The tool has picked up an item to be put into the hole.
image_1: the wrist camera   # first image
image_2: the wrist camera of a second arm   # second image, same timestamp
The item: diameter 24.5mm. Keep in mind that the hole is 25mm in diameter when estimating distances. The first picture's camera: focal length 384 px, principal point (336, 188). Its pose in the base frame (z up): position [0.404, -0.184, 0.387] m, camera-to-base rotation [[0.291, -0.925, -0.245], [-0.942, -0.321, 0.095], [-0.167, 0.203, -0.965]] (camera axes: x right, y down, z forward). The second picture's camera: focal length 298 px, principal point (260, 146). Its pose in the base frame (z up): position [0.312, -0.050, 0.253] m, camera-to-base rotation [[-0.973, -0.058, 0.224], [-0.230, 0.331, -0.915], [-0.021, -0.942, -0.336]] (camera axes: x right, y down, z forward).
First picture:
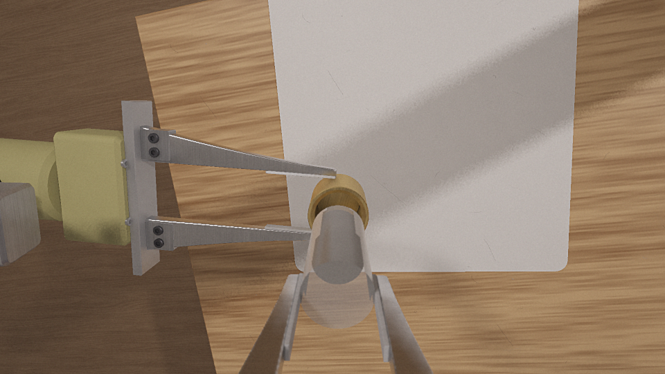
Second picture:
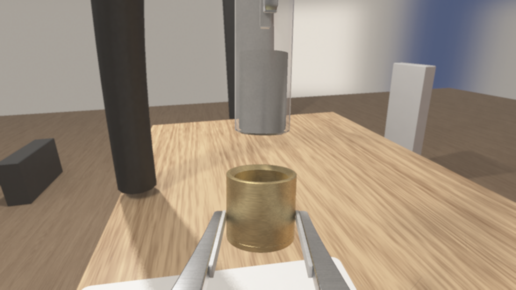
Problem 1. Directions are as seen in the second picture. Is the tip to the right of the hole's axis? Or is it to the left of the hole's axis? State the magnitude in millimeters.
0.0 mm
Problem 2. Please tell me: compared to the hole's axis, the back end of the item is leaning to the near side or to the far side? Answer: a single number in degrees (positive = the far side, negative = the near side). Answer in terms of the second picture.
0
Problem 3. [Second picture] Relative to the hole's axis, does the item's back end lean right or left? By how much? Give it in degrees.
0 deg
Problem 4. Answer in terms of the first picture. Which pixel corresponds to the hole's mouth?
(338, 216)
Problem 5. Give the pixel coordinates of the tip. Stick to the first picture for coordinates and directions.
(338, 229)
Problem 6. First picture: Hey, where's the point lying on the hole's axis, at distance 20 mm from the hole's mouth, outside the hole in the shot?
(338, 230)
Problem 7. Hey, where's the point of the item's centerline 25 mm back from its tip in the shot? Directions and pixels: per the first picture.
(337, 250)
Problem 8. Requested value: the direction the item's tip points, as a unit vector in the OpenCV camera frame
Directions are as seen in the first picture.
[0.01, -0.25, 0.97]
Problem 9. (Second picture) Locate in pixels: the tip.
(262, 131)
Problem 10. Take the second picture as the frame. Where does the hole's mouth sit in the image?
(261, 172)
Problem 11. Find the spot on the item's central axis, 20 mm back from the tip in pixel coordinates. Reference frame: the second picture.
(263, 86)
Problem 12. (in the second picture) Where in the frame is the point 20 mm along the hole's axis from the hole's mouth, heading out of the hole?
(262, 129)
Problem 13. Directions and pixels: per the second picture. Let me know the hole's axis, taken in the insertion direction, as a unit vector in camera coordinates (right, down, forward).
[-0.02, 0.98, 0.18]
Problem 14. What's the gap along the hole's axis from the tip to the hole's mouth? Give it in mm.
18.8 mm
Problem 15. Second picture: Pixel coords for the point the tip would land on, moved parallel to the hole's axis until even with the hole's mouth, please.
(261, 172)
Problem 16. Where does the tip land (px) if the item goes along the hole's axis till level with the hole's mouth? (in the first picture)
(338, 216)
